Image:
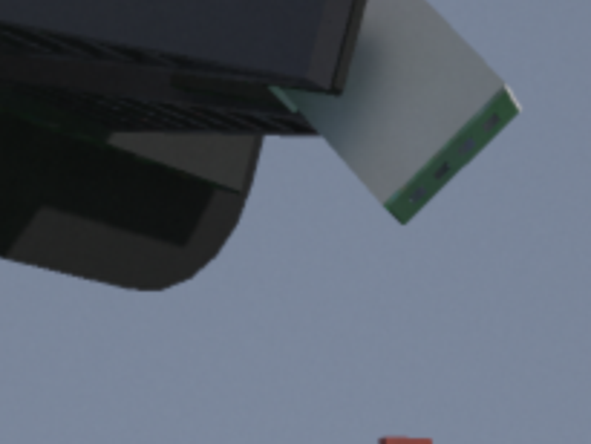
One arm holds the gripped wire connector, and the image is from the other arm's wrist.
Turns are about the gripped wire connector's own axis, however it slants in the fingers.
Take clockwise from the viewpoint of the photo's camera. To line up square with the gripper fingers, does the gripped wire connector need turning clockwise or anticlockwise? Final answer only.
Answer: anticlockwise
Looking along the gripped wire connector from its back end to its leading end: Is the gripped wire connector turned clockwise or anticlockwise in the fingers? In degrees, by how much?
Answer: 14° anticlockwise
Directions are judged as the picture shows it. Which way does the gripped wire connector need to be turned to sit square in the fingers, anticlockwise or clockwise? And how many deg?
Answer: 14° anticlockwise
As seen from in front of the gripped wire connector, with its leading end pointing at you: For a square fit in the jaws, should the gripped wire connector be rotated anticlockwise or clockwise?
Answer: anticlockwise
